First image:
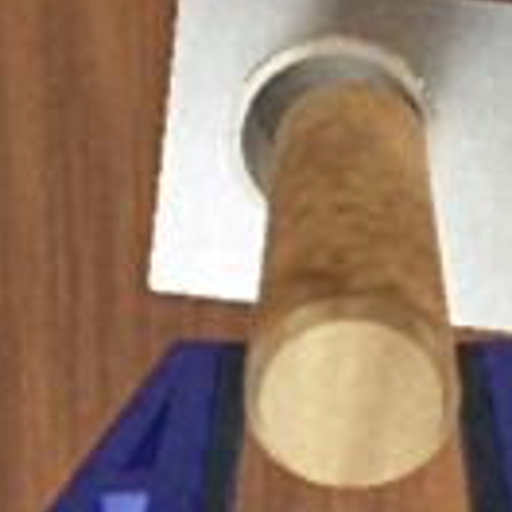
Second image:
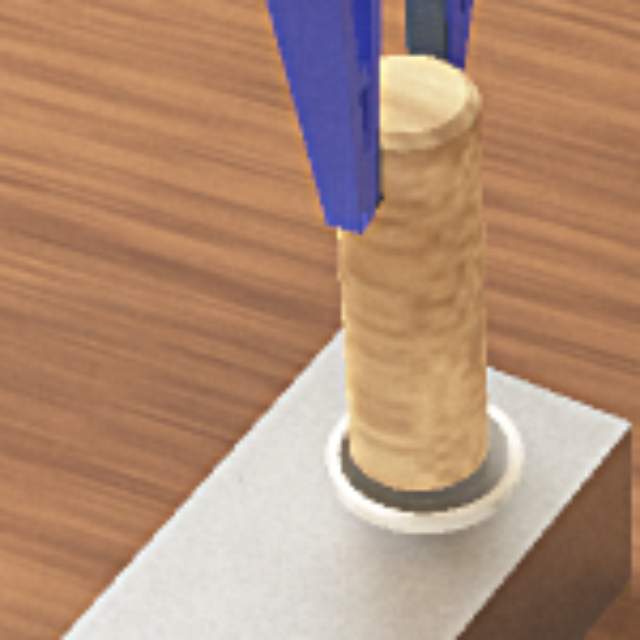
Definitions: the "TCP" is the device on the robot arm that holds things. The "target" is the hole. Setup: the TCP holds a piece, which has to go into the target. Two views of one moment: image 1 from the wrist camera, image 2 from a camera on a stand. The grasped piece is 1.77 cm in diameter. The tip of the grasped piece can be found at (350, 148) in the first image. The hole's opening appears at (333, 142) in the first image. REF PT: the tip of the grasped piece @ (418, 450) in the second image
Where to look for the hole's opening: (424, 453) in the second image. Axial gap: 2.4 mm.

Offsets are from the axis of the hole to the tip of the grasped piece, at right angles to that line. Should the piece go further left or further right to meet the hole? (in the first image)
left
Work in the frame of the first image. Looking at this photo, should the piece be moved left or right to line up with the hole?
It should be moved left.
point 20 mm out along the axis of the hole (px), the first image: (331, 207)
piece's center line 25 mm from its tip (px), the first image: (350, 233)
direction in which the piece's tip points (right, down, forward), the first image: [0.00, -0.36, 0.93]
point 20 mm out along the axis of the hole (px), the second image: (419, 338)
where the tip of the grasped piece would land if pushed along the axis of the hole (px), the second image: (419, 463)
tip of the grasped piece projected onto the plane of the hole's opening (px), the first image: (350, 140)
